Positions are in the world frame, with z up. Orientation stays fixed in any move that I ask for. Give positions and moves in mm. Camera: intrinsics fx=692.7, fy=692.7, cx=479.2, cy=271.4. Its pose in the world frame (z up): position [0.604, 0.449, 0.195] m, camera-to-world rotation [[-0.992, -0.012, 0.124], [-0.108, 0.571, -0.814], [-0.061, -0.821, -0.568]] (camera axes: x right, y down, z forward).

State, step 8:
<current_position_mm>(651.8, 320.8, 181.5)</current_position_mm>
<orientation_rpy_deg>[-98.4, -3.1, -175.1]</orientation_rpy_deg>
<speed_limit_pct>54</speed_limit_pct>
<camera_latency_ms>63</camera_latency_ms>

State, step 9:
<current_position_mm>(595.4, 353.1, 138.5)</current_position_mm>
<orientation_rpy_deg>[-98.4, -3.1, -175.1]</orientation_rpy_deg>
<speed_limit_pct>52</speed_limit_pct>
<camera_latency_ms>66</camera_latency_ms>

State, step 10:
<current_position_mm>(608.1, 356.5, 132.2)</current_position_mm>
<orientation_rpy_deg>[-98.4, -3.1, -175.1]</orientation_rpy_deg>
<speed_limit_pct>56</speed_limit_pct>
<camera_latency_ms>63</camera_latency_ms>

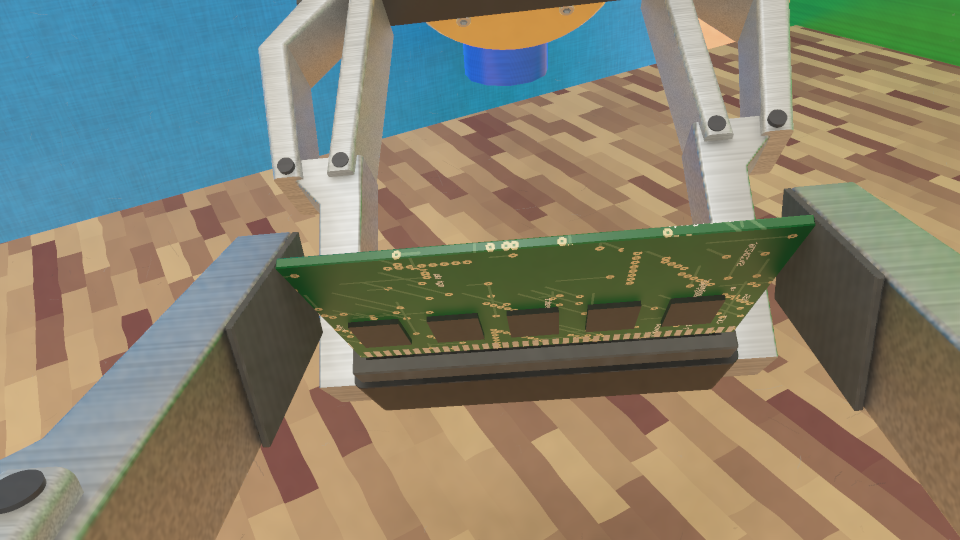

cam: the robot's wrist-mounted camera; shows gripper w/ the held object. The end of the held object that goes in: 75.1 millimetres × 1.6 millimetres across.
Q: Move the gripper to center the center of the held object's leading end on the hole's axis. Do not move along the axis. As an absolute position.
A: (609.2, 354.4, 133.6)

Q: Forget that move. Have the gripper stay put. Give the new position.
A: (608.1, 356.5, 132.2)
